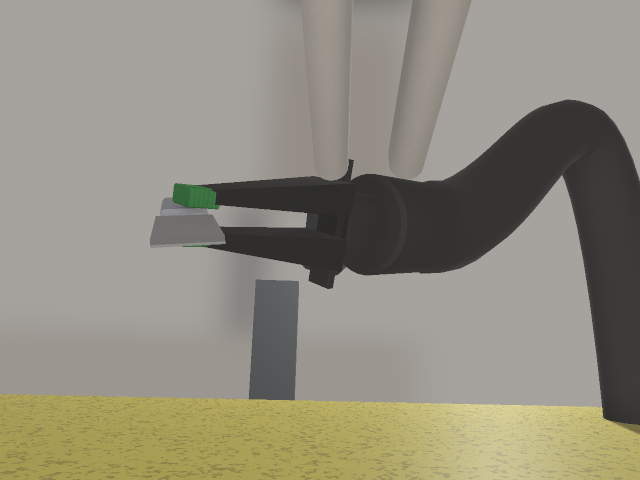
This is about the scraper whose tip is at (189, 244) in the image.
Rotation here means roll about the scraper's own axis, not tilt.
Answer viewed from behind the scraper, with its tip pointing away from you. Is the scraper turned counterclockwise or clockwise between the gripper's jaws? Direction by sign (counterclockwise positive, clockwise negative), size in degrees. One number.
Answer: -9

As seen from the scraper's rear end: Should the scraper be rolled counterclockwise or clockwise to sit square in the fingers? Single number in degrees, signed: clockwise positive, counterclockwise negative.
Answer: -9
